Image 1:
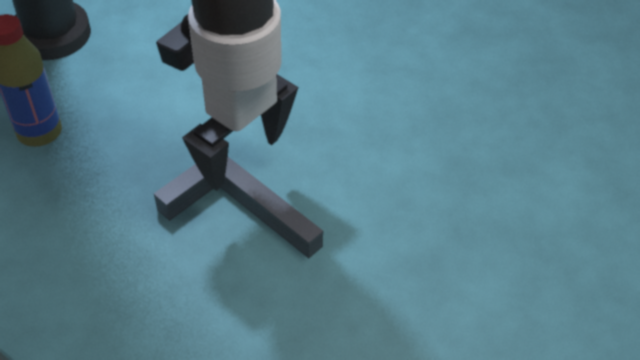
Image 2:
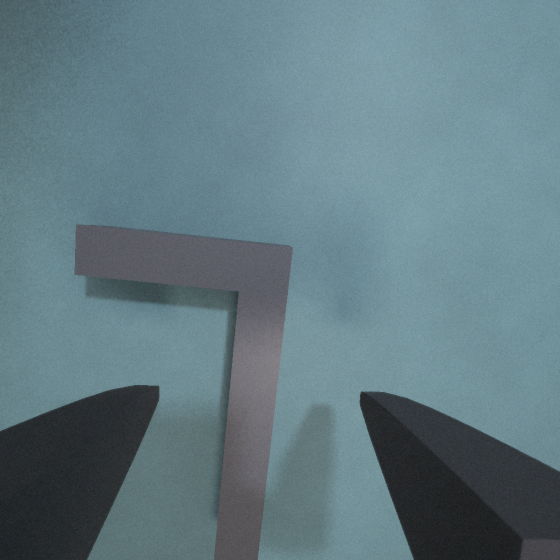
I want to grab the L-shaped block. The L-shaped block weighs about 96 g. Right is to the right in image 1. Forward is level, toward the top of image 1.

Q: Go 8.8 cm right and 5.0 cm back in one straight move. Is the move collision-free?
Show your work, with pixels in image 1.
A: Path of the gripper's tip: (245, 164) to (338, 206)
Height above the table: 4.8 cm to 4.8 cm
Nothing is in the way.
Answer: Yes.
